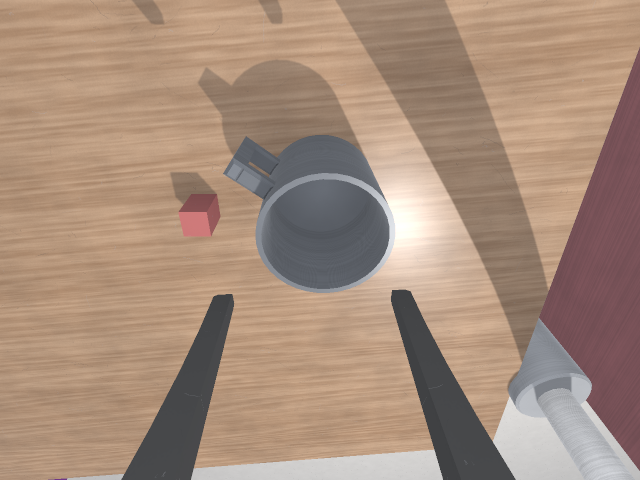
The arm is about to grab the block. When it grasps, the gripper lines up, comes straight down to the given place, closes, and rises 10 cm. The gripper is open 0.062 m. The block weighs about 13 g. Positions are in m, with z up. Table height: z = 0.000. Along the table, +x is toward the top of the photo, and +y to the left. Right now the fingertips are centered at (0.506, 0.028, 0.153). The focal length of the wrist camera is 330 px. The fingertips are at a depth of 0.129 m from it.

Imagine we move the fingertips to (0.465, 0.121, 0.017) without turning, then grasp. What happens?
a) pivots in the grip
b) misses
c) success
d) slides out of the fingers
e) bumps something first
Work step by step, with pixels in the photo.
Open fingertips: (155, 224) and (233, 222)
Their height above the table: 0.017 m
Way in: clear.
The fingers overlap it by 0.016 m from their tips.
Width at the pads: 0.020 m
Once gripped, the pads press on it head-on.
Weight: about 13 g
Center of mass: (200, 214), 0.009 m horizontally from the middle of where it's gripped
The pads can hold that.
Answer: c

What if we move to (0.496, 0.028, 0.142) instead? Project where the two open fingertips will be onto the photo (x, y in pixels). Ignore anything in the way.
(241, 299) and (383, 295)

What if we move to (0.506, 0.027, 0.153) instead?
(235, 298) and (393, 294)

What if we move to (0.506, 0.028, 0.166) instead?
(226, 324) and (399, 319)

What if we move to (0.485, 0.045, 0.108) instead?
(221, 271) and (337, 269)

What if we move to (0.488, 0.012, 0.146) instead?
(277, 317) and (418, 313)

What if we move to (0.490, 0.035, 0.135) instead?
(229, 298) and (363, 295)

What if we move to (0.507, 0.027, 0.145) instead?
(239, 284) and (390, 280)

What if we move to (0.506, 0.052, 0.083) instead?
(213, 216) and (322, 214)
